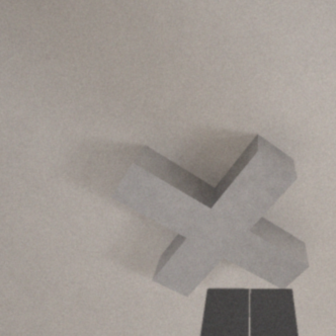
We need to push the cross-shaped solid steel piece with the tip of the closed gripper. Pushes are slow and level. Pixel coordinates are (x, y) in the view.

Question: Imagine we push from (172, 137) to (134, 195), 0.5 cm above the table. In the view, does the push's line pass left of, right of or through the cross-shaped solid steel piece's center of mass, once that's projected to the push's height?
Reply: Left of it

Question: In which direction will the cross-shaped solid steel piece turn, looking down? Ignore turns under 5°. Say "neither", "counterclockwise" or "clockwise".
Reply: counterclockwise
